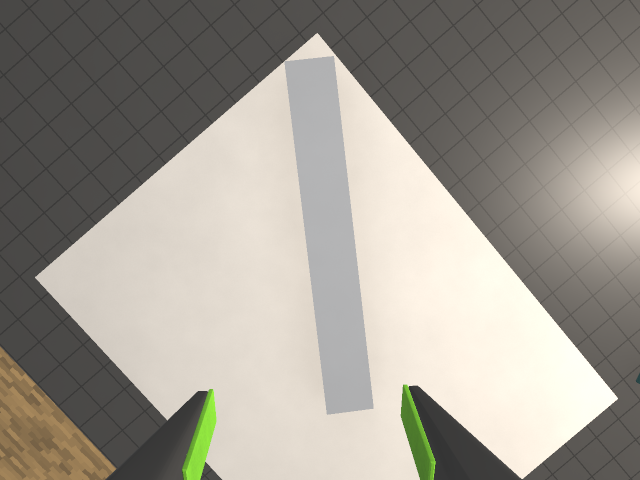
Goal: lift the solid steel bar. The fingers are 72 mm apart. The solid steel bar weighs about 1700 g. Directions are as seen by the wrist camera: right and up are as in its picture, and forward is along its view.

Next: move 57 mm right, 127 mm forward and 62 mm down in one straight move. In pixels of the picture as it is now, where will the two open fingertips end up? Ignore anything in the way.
[344, 420] and [446, 417]

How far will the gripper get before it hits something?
All the way

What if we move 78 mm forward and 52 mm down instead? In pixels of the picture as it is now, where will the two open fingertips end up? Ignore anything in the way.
[250, 439] and [374, 436]

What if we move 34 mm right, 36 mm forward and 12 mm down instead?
[307, 399] and [458, 395]

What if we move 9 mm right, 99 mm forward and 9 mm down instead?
[270, 355] and [384, 352]

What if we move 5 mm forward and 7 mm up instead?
[218, 382] and [398, 378]
